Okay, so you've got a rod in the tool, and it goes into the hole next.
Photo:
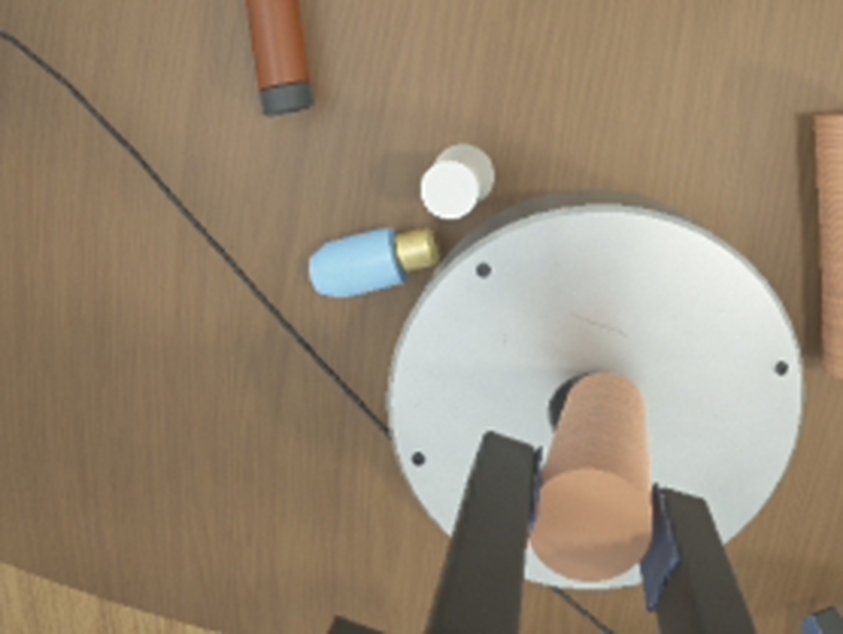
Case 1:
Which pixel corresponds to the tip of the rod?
(605, 410)

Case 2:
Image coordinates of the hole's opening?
(590, 413)

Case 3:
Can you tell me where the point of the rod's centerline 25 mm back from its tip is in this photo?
(602, 433)

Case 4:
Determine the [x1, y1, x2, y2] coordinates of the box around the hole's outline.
[550, 376, 629, 448]

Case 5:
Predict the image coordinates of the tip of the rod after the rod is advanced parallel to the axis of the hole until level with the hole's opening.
(604, 405)

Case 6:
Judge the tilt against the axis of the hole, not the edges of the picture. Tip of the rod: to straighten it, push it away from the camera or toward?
Toward

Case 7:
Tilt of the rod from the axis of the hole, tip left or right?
Right

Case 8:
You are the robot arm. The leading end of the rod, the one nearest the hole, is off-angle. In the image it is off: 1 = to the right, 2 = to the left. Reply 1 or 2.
1

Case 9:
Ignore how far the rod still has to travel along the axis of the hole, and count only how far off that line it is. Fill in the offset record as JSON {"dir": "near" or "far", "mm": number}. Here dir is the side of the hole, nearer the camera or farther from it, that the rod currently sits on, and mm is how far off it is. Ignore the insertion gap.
{"dir": "near", "mm": 2}

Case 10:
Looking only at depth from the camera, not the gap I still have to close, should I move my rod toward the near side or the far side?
Toward the far side.
